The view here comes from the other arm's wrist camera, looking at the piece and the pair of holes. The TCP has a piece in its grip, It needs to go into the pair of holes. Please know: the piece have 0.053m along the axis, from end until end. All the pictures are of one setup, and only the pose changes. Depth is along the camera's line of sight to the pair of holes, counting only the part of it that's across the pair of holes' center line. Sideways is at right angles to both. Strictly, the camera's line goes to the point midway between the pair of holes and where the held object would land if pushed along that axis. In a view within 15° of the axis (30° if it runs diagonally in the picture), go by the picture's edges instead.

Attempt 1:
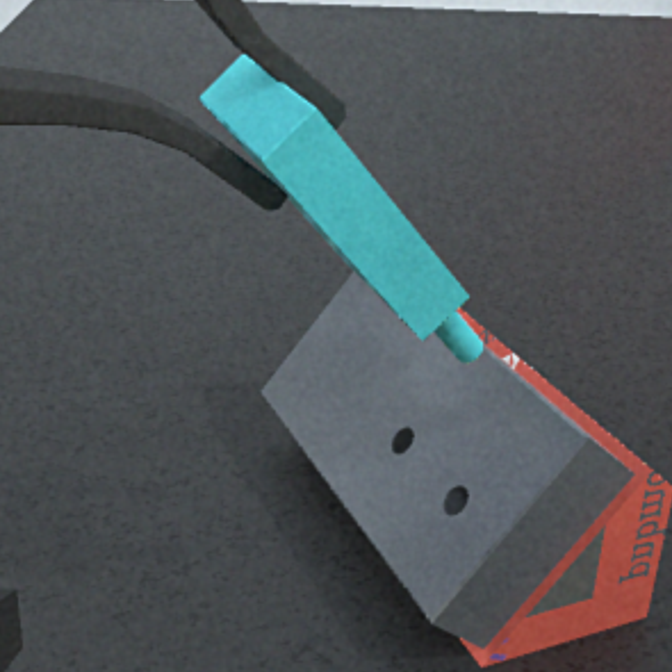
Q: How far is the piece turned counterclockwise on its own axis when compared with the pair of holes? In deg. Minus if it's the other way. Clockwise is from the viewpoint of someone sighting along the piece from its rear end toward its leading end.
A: -1

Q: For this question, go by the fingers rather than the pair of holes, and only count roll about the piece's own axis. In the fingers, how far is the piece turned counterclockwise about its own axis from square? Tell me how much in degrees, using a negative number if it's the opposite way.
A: 0

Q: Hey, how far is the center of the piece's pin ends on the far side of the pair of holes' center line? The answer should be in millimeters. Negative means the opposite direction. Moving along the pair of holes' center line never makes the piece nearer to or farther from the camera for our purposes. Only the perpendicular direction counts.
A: -2.3
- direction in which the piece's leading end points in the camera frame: [0.55, 0.52, 0.65]
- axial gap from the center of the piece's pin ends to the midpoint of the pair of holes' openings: 18.5 mm

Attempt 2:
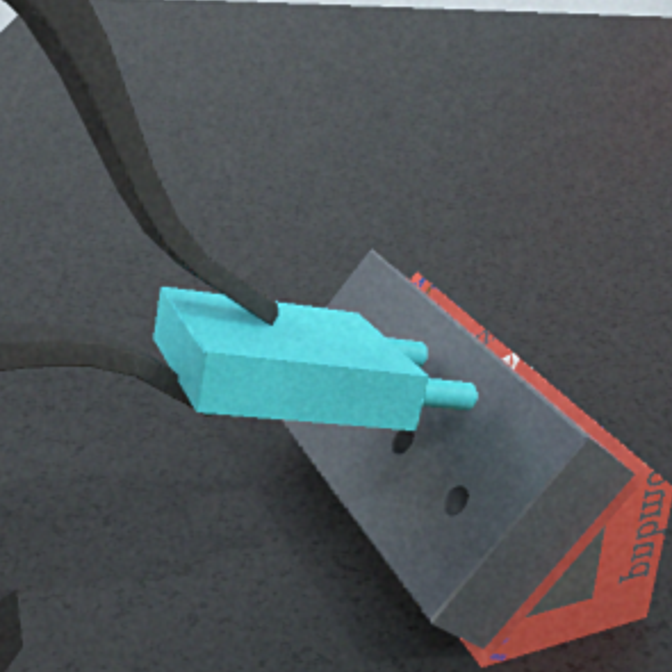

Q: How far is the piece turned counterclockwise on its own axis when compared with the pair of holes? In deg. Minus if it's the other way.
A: 4

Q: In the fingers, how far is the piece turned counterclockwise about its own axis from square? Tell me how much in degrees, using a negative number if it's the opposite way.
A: -8
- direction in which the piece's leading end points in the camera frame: [0.89, 0.04, 0.46]
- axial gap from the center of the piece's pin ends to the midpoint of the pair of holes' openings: 5.0 mm

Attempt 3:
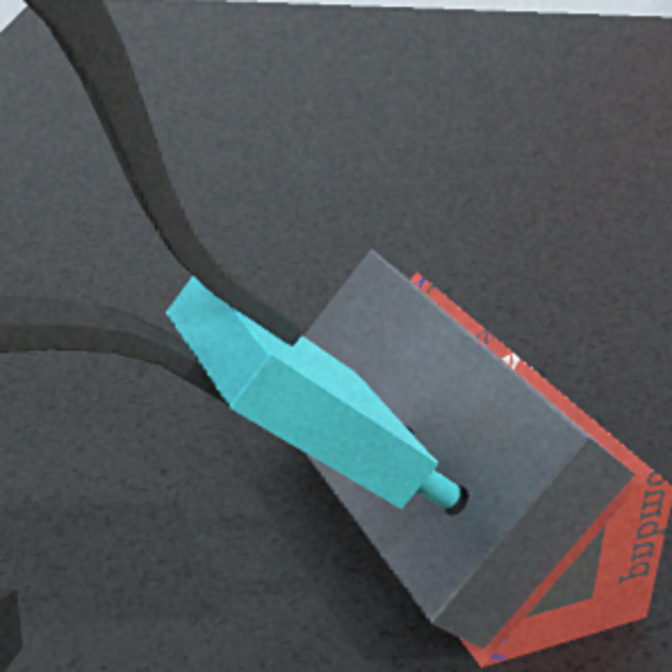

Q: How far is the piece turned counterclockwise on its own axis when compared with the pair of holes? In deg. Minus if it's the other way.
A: 0

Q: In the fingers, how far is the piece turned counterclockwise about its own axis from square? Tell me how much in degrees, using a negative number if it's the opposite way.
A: 0

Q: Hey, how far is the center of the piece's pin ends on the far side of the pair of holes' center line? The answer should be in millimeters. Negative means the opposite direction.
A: 0.0
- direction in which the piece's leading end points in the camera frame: [0.64, 0.38, 0.67]
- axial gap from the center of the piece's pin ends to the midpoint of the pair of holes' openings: 1.6 mm

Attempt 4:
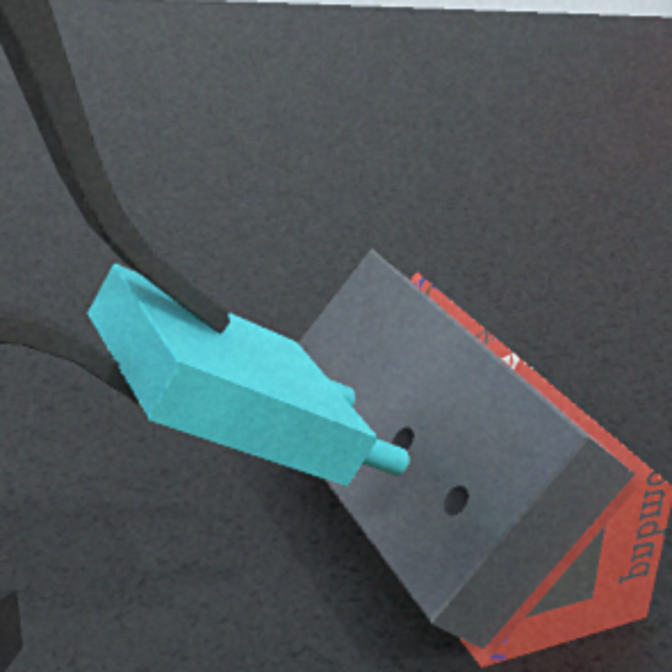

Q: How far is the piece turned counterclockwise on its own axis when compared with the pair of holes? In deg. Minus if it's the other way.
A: -1

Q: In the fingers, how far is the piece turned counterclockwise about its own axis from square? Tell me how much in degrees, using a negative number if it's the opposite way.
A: -11

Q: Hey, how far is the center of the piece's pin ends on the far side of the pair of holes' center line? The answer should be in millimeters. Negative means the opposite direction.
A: 6.0
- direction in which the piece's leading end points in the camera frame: [0.70, 0.23, 0.67]
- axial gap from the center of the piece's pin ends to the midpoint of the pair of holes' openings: 11.8 mm

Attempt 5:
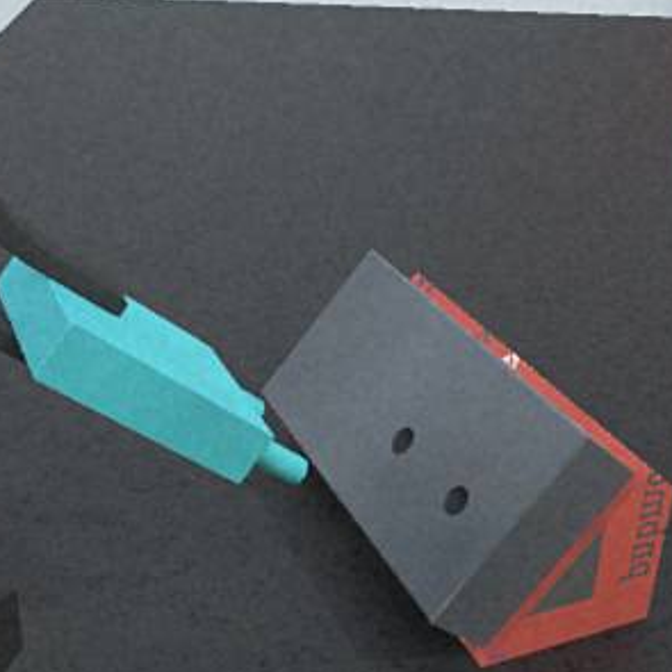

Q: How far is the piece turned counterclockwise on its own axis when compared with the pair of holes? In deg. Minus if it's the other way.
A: 0

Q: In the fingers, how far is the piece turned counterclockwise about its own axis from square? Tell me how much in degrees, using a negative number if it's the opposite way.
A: 0

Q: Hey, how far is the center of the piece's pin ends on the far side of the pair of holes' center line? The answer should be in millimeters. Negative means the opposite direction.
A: 13.5
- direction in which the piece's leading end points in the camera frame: [0.65, 0.37, 0.67]
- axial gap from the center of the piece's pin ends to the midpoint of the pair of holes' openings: 24.4 mm

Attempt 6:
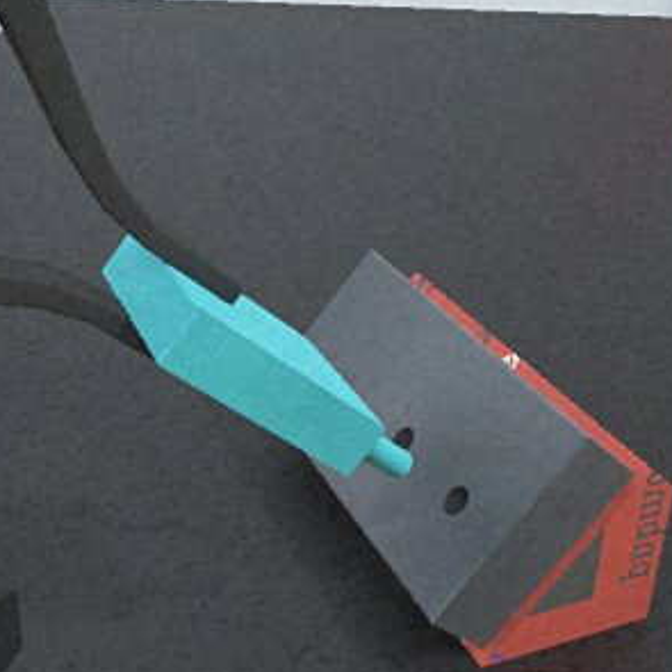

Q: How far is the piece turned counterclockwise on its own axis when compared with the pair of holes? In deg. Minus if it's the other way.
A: 0

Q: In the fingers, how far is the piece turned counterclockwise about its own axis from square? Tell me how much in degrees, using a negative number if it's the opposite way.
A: 0

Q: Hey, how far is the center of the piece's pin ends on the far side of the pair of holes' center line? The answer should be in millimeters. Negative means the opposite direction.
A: 0.3
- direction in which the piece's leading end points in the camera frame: [0.64, 0.38, 0.67]
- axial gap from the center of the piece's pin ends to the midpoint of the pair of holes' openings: 15.0 mm
